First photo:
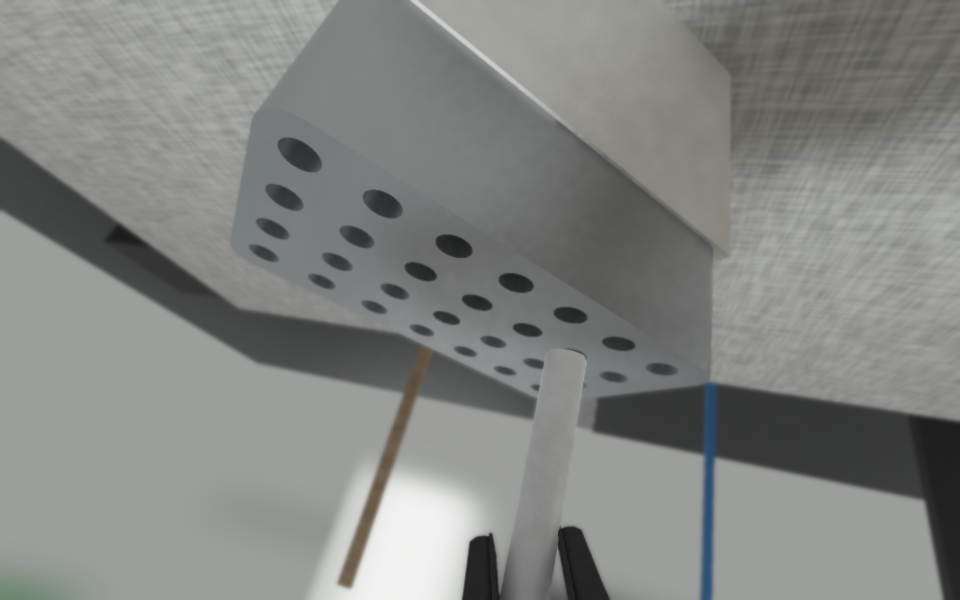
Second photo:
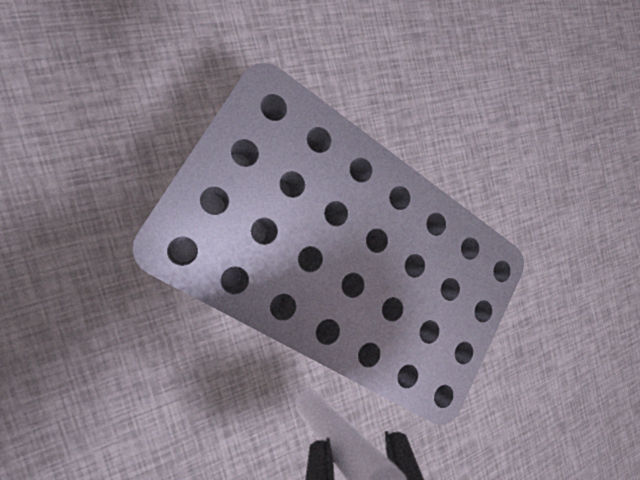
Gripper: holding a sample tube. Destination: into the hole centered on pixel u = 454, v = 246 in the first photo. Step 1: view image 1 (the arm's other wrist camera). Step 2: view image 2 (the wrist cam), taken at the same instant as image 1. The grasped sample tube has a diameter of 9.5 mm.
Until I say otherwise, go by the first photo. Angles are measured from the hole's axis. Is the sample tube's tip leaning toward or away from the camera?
It's leaning toward the camera.
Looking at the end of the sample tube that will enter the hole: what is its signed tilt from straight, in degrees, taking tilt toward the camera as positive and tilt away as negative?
6°
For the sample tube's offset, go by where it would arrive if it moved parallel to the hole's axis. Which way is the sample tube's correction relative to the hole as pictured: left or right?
Left
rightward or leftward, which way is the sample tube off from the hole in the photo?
rightward
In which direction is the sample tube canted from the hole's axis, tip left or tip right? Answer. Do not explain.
Left
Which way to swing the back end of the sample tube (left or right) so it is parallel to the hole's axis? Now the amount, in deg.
2 degrees left
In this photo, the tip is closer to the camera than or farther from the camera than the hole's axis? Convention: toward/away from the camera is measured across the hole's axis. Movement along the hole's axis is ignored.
Closer
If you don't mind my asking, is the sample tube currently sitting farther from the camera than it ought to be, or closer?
closer
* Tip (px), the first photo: [566, 354]
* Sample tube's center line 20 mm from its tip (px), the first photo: [551, 440]
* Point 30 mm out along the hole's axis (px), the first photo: [420, 342]
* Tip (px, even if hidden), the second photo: [308, 403]
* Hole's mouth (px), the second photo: [369, 355]
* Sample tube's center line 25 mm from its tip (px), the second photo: [332, 430]
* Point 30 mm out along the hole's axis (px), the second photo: [406, 378]
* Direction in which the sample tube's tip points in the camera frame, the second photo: [-0.29, 0.12, 0.95]
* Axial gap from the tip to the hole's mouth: 2.57 cm
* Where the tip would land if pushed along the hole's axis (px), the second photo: [290, 377]
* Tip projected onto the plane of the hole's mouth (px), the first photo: [583, 266]
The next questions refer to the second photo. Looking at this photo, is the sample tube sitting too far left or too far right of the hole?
It's sitting too far left.
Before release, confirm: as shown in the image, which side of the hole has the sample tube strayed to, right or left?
Left
